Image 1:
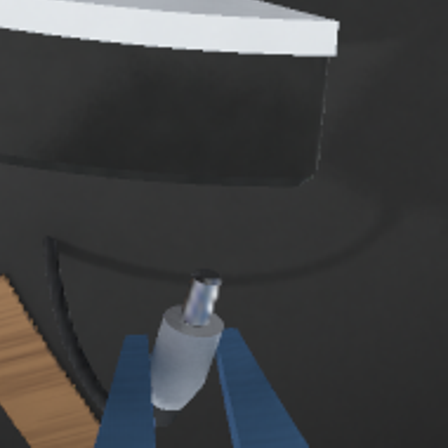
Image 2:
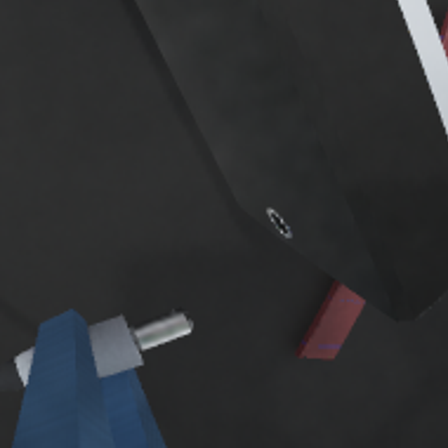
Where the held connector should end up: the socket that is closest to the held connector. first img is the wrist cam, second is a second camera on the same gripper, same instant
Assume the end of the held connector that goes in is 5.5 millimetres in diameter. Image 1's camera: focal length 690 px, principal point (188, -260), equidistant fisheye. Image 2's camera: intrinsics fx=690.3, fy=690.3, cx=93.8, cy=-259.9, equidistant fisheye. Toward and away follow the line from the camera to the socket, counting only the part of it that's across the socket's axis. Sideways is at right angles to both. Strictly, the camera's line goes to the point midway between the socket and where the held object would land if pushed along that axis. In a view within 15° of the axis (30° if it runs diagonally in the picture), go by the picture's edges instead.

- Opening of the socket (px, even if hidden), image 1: (216, 126)
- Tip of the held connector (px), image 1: (209, 274)
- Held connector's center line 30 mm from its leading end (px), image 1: (170, 391)
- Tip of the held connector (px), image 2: (189, 318)
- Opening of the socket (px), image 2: (279, 223)
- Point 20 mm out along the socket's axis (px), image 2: (196, 276)
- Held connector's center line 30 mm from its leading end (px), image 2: (33, 369)
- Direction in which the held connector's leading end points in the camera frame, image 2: [0.94, -0.26, 0.22]
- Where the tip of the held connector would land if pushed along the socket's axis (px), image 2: (306, 242)
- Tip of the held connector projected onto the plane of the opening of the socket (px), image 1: (223, 139)

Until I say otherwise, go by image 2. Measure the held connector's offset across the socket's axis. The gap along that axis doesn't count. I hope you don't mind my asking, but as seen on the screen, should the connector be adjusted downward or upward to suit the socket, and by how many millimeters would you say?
Upward, 6.7 mm

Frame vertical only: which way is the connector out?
Toward the bottom

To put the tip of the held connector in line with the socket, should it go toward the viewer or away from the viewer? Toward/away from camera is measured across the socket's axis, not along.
Away

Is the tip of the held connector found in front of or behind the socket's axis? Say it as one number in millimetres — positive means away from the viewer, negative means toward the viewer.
-7.9

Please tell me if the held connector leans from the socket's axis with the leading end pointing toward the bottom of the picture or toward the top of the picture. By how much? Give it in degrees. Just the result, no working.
Down, 10 deg

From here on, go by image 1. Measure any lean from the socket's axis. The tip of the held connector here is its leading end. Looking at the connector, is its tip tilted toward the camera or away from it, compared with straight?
toward

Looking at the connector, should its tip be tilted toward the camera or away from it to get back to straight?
away
